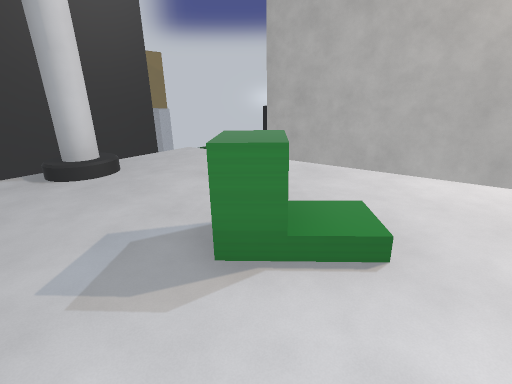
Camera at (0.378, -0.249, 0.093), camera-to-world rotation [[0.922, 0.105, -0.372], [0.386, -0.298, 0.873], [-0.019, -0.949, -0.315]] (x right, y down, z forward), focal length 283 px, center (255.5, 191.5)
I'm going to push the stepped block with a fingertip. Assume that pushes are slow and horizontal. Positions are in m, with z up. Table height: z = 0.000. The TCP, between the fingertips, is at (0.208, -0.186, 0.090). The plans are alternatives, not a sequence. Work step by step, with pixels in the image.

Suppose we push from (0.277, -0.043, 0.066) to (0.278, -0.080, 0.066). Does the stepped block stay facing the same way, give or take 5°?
Center of mass: (271, 199)
Path: (238, 133) to (216, 140)
Looking along the push, its line passes 0.040 m right of the center of mass.
Pushing on the right turns it counterclockwise.
Answer: No

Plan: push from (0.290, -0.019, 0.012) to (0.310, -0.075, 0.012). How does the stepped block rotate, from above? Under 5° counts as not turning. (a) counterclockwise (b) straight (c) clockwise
Center of mass: (271, 199)
Path: (265, 190) to (263, 216)
Looking along the push, its line passes 0.006 m right of the center of mass.
Pushing on the right turns it counterclockwise.
Answer: a

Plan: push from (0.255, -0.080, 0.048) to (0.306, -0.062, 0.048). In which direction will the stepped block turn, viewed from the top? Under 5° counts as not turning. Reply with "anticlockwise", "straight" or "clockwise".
Center of mass: (271, 199)
Path: (190, 163) to (265, 162)
Looking along the push, its line passes 0.023 m left of the center of mass.
Pushing on the left turns it clockwise.
Answer: clockwise
